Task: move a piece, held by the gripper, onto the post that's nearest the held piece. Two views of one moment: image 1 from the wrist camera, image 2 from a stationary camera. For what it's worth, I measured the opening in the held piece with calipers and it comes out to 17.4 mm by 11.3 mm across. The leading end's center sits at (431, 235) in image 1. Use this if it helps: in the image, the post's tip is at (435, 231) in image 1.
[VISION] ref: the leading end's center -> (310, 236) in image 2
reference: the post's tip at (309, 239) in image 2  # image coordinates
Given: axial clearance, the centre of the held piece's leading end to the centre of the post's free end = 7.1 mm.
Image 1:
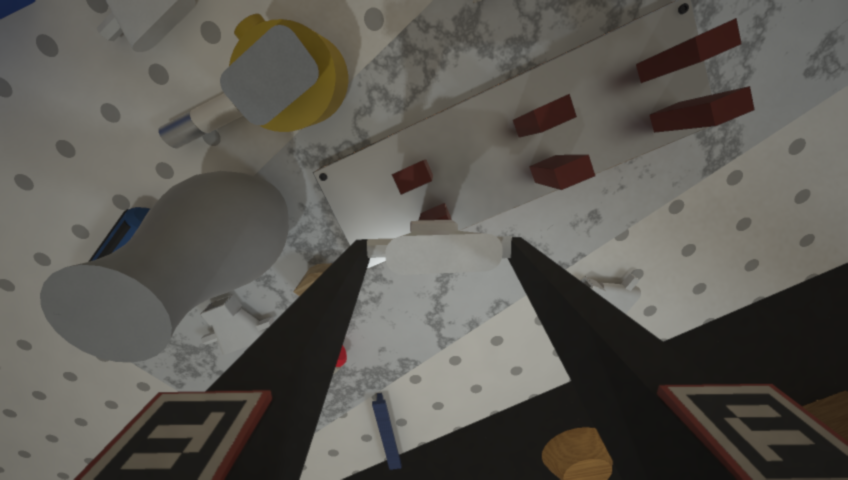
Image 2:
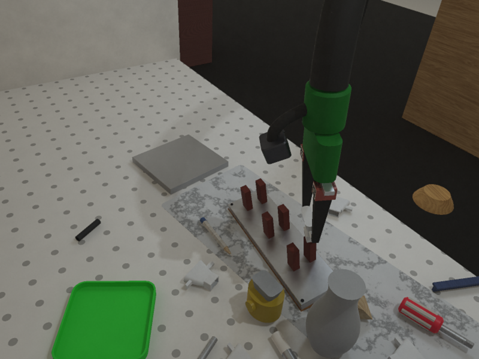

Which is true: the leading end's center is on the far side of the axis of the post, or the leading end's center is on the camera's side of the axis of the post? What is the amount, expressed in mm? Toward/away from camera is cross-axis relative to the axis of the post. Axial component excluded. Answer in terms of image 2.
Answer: camera's side, 1.5 mm

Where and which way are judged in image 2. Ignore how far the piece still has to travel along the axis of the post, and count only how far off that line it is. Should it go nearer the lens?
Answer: No

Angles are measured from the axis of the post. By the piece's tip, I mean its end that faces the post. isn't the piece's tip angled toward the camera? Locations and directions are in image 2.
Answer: yes

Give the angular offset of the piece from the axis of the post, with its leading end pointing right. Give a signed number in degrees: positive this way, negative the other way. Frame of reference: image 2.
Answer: 5

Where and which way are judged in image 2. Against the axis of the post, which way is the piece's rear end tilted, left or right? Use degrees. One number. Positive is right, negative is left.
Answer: -5

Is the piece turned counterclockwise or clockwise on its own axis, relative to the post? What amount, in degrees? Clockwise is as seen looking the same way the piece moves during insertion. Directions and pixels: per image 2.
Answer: clockwise, 23°

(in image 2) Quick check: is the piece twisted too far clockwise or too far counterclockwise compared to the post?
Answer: clockwise
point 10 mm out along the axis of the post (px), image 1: (435, 235)
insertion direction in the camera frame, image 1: [0.04, -0.25, 0.97]
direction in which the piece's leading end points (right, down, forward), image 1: [-0.10, -0.19, 0.98]
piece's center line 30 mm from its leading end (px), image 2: (308, 221)
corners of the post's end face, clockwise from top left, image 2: (303, 236), (309, 233), (316, 241), (310, 244)
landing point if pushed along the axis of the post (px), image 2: (310, 239)
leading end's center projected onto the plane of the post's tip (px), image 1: (432, 232)

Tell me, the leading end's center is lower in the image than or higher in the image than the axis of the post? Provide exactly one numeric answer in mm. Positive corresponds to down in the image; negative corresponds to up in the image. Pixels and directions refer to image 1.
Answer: 0.6
